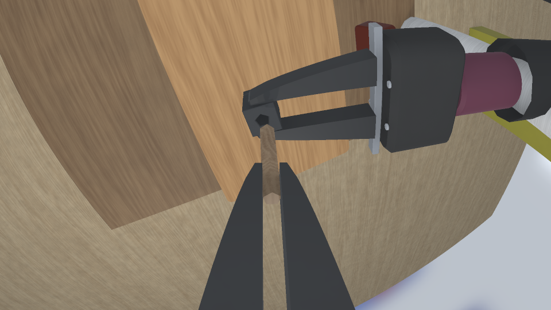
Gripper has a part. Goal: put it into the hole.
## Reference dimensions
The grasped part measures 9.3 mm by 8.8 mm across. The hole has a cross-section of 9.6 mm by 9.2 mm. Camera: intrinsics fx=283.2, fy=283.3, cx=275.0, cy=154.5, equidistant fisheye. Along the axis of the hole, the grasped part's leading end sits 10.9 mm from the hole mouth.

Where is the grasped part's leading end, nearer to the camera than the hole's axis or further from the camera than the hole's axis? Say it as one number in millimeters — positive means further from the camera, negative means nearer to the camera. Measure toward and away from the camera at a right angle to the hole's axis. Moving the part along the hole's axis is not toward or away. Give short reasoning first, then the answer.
Leading end at [266, 130], hole at [262, 120]
Gap along the axis ≈ 10.9 mm
Pushed straight in, it lands at [266, 121]
Its miss has a component of 1.0 px further from the camera
Scale that way ≈ 1.22 px/mm
Offset = 1.0 / 1.22 = 0.8 mm
Answer: +0.8
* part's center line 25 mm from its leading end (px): [268, 154]
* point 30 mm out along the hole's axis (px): [264, 147]
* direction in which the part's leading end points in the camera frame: [-0.07, -0.63, 0.77]
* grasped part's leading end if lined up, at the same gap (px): [263, 129]
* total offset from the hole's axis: 2.6 mm
